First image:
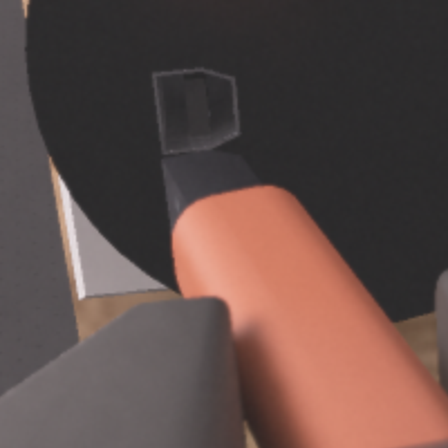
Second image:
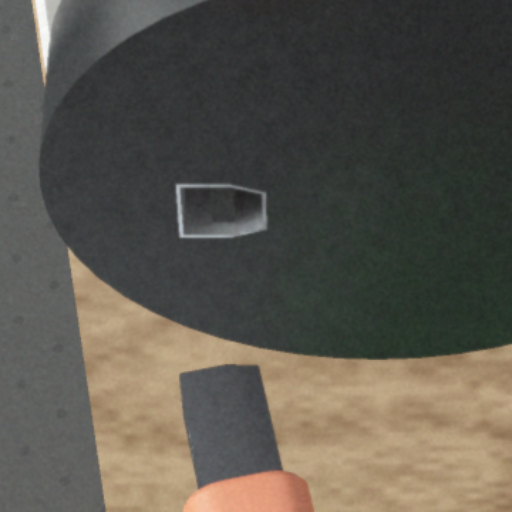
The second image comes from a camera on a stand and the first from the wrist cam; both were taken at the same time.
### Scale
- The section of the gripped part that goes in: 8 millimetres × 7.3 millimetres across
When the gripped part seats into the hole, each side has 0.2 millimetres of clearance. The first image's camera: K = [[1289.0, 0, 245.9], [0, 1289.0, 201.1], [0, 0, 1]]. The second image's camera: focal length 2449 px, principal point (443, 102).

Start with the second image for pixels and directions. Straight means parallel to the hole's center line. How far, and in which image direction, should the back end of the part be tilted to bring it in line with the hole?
12° to the left

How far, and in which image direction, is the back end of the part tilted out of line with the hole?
12° to the right

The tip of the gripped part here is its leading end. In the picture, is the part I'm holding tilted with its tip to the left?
Yes
